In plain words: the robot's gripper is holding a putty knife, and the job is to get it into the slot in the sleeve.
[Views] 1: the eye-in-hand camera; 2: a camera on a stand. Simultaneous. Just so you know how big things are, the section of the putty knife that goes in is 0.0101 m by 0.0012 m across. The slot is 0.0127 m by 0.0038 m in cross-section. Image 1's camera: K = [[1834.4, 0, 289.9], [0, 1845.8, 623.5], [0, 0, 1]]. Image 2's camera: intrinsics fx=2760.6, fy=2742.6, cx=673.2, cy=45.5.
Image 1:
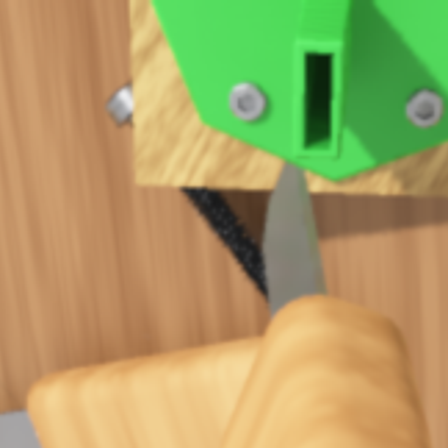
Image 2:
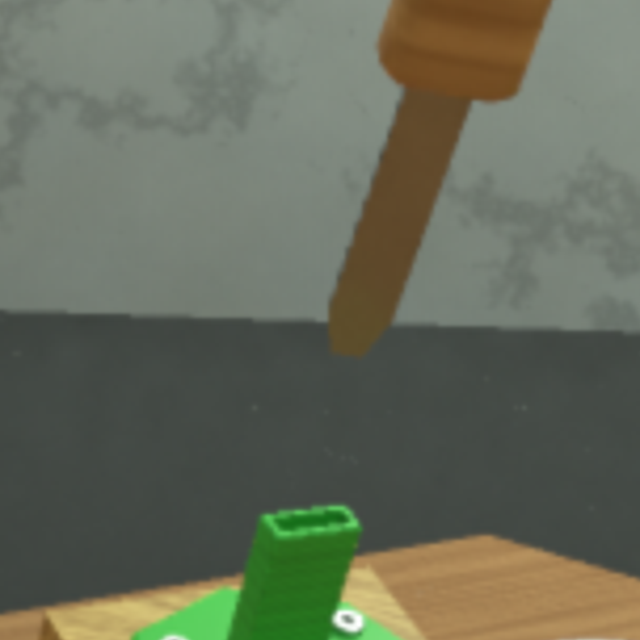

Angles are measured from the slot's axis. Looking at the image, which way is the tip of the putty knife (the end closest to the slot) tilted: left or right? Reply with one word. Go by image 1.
left

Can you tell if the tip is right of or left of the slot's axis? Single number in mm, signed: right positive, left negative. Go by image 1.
-3.0

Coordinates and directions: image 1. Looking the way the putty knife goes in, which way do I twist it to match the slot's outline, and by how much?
Counterclockwise, 20°

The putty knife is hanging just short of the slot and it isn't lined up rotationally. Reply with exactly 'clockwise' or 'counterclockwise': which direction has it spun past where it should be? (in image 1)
clockwise
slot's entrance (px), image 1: (317, 101)
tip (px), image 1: (279, 181)
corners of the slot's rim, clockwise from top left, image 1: (304, 51), (334, 52), (330, 150), (302, 149)
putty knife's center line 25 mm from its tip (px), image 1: (293, 271)
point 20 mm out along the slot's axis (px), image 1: (309, 155)
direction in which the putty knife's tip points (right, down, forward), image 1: [-0.06, -0.57, 0.82]
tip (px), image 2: (345, 353)
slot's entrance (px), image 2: (311, 520)
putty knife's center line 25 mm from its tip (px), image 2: (391, 225)
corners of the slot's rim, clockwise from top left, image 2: (270, 517), (341, 509), (352, 523), (281, 532)
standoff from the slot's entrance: 29.1 mm
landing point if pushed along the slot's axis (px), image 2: (302, 509)
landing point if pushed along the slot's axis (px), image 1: (294, 102)

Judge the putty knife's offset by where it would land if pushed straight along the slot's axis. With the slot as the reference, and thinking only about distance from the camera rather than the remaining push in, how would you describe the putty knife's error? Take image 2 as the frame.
Further from the camera than the target

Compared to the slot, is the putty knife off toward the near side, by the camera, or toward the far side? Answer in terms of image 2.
Toward the far side, 2.4 mm.
